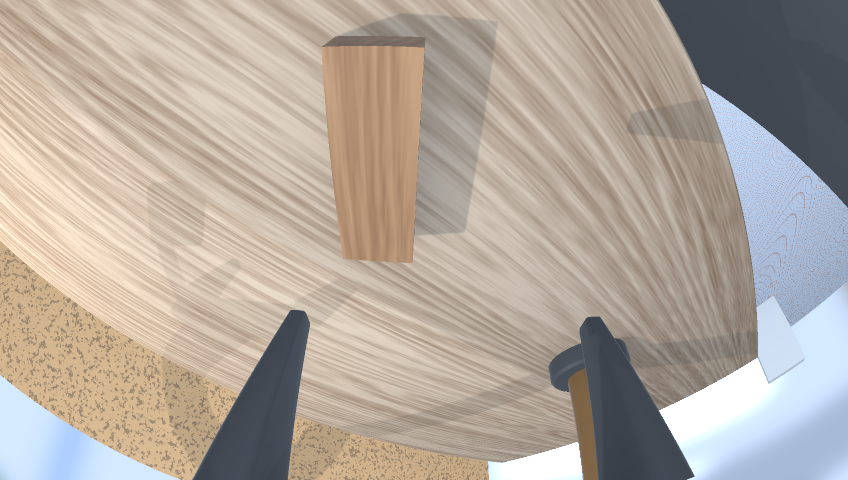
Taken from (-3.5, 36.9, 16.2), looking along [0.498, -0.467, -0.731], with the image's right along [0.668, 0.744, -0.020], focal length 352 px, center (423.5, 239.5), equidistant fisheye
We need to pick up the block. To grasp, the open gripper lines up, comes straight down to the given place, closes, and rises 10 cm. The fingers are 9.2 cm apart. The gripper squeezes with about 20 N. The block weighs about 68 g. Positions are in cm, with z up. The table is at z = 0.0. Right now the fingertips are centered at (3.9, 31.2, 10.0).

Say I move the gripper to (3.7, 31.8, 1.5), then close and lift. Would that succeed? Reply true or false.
false

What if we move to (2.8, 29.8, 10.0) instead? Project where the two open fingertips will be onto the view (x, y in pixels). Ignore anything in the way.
(260, 313) and (534, 325)

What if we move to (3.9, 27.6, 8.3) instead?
(273, 312) and (493, 323)

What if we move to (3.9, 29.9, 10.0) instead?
(289, 329) and (551, 337)

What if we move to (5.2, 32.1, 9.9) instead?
(354, 324) and (615, 324)

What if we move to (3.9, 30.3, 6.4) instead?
(317, 252) and (541, 259)

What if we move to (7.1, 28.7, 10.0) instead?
(340, 371) and (557, 374)

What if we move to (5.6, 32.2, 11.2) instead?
(361, 359) and (632, 354)

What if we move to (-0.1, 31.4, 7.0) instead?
(243, 186) and (514, 191)
